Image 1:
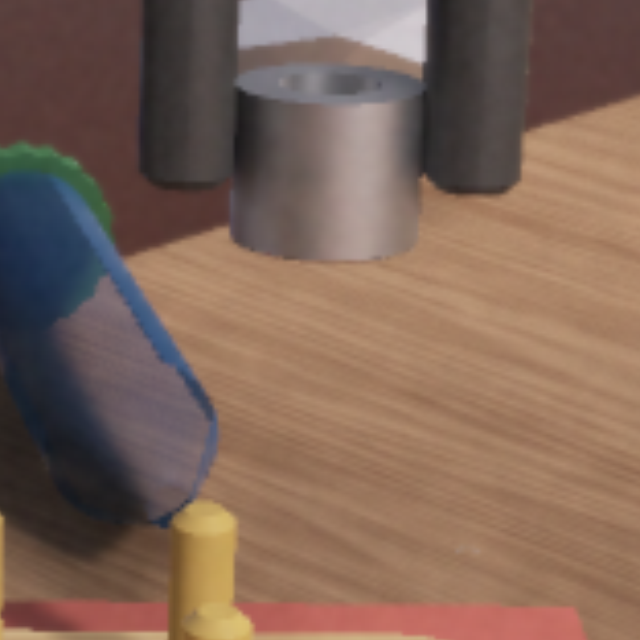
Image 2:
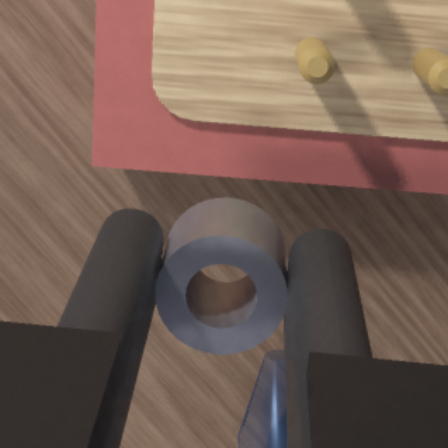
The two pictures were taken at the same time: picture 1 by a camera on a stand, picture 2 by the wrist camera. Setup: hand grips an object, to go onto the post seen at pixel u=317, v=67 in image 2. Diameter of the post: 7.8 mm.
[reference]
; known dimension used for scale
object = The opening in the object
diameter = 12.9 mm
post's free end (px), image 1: (204, 508)
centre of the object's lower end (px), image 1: (323, 238)
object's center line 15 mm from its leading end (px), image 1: (328, 121)
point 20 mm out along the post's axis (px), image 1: (210, 352)
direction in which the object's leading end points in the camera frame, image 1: [-0.01, 0.94, 0.34]
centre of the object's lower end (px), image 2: (225, 252)
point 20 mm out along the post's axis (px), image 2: (323, 80)
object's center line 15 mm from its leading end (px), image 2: (222, 285)
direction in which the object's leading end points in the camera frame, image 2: [-0.02, -0.37, 0.93]
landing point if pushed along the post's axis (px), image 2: (229, 221)
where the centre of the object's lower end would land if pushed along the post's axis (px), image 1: (314, 397)
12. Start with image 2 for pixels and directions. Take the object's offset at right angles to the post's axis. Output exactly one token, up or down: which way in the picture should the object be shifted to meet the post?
up
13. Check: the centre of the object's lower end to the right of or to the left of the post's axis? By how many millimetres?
left, 19.4 mm
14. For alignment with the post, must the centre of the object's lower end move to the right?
yes
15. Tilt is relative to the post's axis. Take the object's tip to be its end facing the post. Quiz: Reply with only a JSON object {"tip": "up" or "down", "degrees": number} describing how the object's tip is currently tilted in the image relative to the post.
{"tip": "up", "degrees": 4}
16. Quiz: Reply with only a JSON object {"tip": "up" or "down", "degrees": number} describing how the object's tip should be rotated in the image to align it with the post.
{"tip": "down", "degrees": 4}
